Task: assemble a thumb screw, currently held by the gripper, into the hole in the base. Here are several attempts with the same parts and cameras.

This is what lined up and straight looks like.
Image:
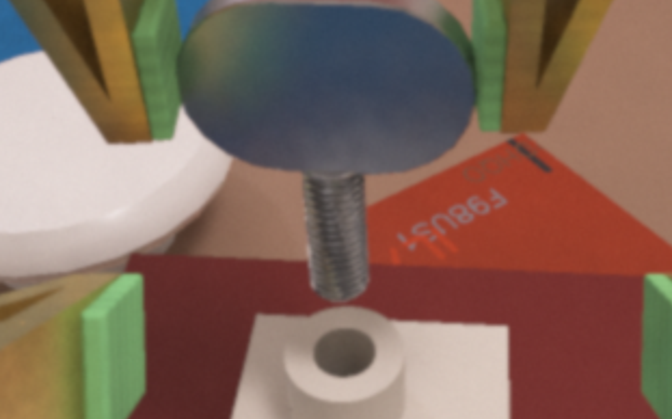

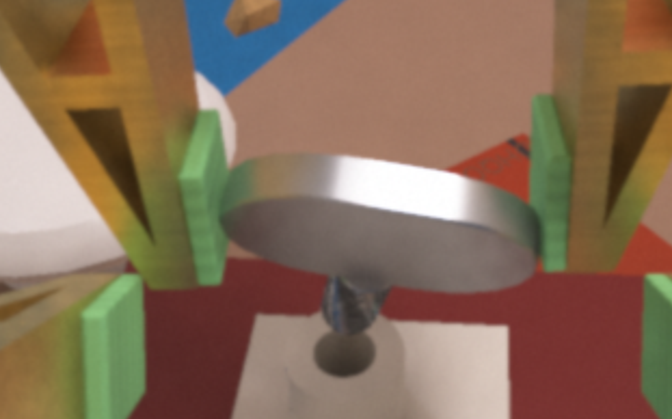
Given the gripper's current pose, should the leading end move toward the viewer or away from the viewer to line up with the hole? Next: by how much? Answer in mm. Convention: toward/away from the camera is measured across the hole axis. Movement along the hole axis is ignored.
Away, 1.0 mm
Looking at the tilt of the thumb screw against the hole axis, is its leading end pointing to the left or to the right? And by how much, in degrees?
Left, 7°
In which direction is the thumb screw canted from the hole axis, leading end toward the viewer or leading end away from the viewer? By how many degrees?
Away, 28°
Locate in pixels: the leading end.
[349, 308]
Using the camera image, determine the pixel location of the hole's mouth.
[344, 352]
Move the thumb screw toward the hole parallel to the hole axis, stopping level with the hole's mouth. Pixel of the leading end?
[352, 357]

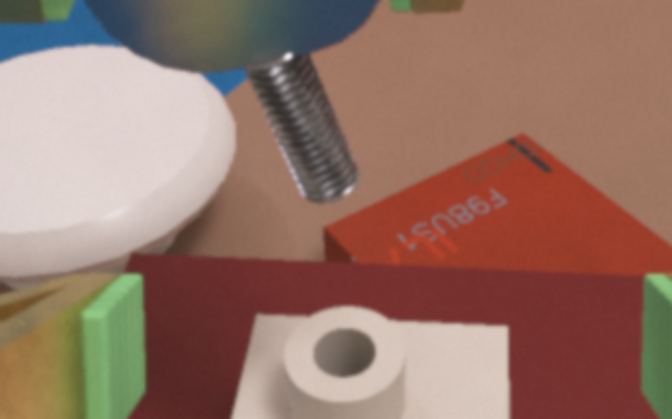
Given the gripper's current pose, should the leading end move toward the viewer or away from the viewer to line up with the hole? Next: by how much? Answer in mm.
Toward, 2.3 mm
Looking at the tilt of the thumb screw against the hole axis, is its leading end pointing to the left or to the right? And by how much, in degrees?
Right, 16°
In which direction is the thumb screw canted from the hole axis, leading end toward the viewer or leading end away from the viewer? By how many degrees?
Toward, 2°
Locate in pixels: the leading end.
[331, 183]
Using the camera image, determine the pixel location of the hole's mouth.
[344, 352]
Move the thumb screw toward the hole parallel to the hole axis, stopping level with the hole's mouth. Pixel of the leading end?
[341, 339]

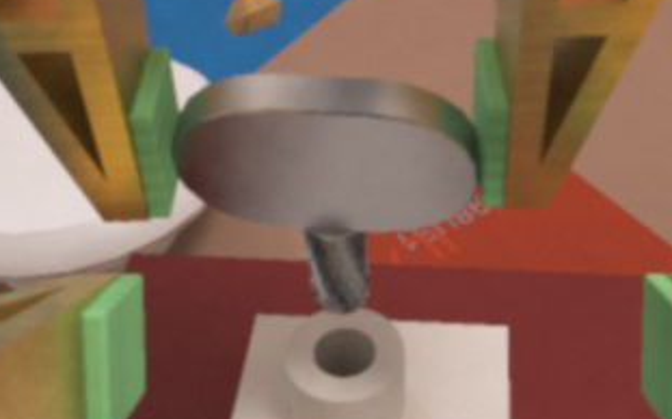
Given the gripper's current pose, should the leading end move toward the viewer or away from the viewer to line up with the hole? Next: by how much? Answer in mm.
Toward, 2.2 mm
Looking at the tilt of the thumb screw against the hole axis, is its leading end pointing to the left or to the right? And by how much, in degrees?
Right, 1°
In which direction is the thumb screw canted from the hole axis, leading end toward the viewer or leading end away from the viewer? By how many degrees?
Away, 17°
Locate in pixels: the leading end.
[341, 290]
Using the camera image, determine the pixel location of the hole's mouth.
[344, 352]
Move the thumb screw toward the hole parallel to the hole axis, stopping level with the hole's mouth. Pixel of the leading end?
[344, 340]

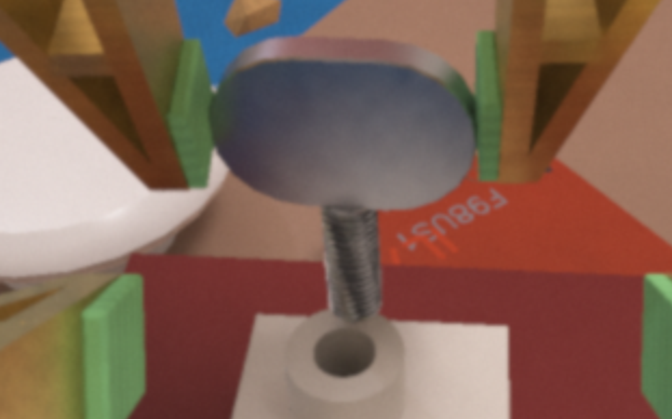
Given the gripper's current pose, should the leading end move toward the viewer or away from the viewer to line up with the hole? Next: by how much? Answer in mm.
Toward, 7.1 mm
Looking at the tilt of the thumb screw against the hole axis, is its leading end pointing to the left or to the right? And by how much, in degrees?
Right, 1°
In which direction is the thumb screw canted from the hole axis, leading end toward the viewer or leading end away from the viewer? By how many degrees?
0°
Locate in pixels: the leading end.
[355, 303]
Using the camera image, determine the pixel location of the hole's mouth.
[344, 352]
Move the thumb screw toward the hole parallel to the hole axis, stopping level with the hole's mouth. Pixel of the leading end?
[356, 314]

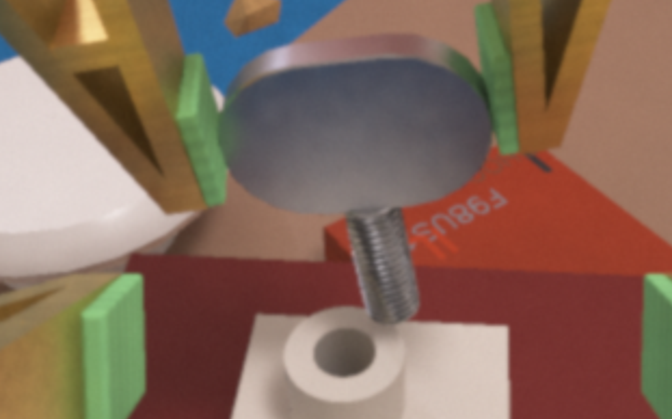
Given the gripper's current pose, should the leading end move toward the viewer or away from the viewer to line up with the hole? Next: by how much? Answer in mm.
Toward, 4.8 mm
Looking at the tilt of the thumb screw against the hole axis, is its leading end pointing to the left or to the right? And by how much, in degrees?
Right, 8°
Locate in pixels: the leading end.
[393, 305]
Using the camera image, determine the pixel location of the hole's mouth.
[344, 352]
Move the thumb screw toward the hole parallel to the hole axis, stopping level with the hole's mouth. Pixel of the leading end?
[393, 324]

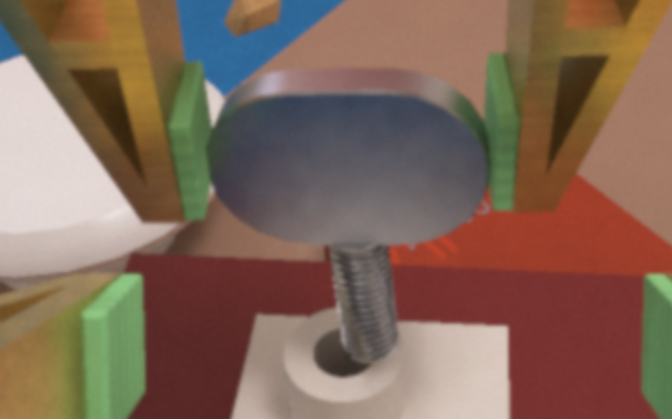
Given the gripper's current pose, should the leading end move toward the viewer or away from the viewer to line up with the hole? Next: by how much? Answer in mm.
Away, 0.9 mm
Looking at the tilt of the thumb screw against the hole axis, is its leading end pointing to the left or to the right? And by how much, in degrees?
Right, 3°
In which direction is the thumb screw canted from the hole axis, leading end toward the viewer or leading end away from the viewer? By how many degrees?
Toward, 1°
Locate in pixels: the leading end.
[371, 342]
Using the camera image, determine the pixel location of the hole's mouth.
[344, 352]
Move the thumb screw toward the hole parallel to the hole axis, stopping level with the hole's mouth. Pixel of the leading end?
[371, 355]

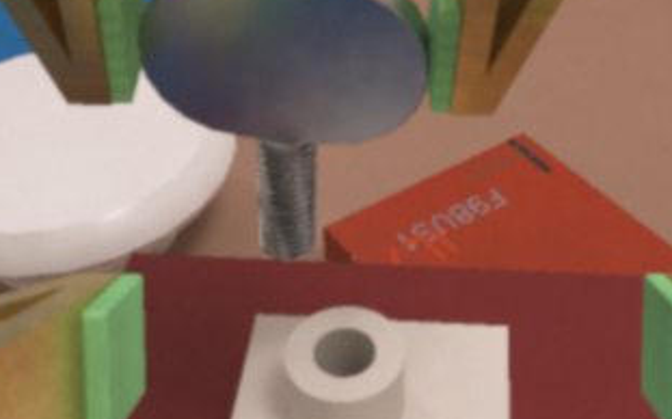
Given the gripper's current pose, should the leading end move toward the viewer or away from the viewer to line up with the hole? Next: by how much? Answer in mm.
Toward, 7.9 mm
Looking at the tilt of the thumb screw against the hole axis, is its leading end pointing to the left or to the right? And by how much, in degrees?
Left, 4°
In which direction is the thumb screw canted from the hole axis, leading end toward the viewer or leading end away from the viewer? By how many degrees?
Away, 4°
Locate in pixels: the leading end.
[287, 241]
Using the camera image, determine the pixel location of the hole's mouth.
[344, 352]
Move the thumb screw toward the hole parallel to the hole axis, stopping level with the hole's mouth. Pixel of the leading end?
[295, 315]
